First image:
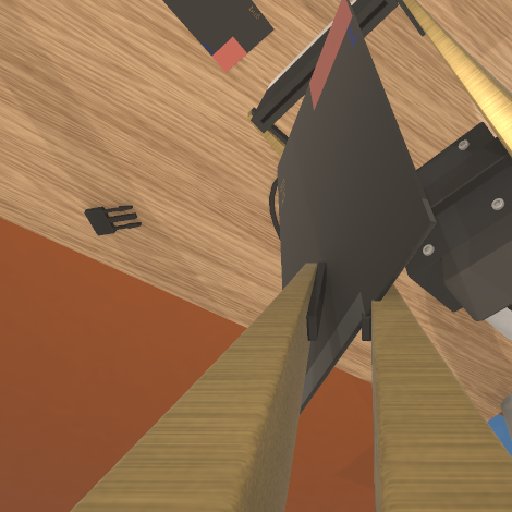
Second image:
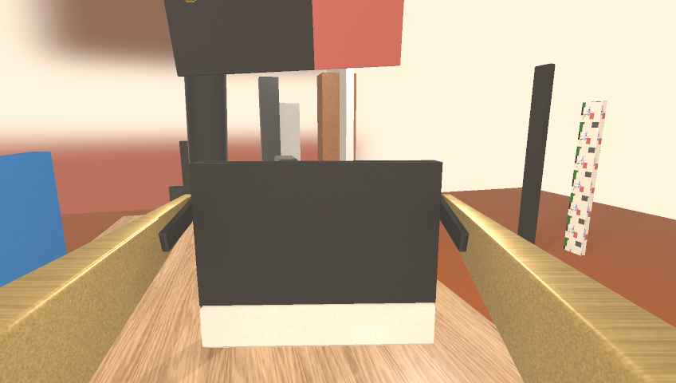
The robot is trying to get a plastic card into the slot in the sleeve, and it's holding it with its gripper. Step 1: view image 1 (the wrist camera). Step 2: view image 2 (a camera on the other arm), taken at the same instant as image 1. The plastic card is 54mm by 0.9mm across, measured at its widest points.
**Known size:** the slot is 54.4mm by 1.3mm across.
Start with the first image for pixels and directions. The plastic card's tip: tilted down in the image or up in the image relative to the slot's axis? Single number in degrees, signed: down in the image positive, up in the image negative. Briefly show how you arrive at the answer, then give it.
Tip at (307, 91)
50 mm back along its center line: (324, 203)
If it were straight, that would be at (286, 165)
The difference has a component of 41.0 px down in the image
At about 4.49 px/mm, that's 41.0 / 4.49 = 9.1 mm
Its rear end leans asin(9.1 / 50) = 10° that way, so its tip points up in the image
Answer: -10

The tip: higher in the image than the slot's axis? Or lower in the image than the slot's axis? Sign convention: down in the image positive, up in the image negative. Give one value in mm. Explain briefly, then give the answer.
Tip at (307, 91), slot at (319, 66)
Gap along the axis ≈ 21.1 mm
Pushed straight in, it lands at (313, 72)
Its miss has a component of 6.0 px down in the image
Scale that way ≈ 3.31 px/mm
Offset = 6.0 / 3.31 = 1.8 mm
Answer: 1.8

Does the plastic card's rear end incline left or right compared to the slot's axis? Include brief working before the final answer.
Tip at (307, 91)
50 mm back along its center line: (324, 203)
If it were straight, that would be at (286, 165)
The difference has a component of 34.3 px right
At about 4.93 px/mm, that's 34.3 / 4.93 = 7.0 mm
Its rear end leans asin(7.0 / 50) = 8° that way, so its tip points left
Answer: Right

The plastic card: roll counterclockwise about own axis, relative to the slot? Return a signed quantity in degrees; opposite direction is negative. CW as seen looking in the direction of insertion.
25

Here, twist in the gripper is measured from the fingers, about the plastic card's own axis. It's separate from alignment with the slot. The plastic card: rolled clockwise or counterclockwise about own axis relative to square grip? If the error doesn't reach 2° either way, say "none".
Clockwise
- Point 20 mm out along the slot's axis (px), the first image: (315, 83)
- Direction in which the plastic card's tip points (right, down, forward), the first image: [-0.14, -0.71, 0.69]
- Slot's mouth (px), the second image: (316, 161)
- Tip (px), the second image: (303, 70)
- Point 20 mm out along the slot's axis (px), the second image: (315, 75)
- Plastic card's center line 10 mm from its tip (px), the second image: (301, 22)
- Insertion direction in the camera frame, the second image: [0.00, 0.99, 0.17]
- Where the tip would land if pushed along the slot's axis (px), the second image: (305, 161)

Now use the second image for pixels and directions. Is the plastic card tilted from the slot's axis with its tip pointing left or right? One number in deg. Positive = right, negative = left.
2

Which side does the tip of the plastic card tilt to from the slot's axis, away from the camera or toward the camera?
Away

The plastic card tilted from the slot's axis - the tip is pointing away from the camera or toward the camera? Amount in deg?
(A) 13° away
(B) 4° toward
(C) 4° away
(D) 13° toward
A

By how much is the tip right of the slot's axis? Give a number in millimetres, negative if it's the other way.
-2.8

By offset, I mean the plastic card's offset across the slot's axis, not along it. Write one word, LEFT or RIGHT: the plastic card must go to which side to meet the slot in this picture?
RIGHT
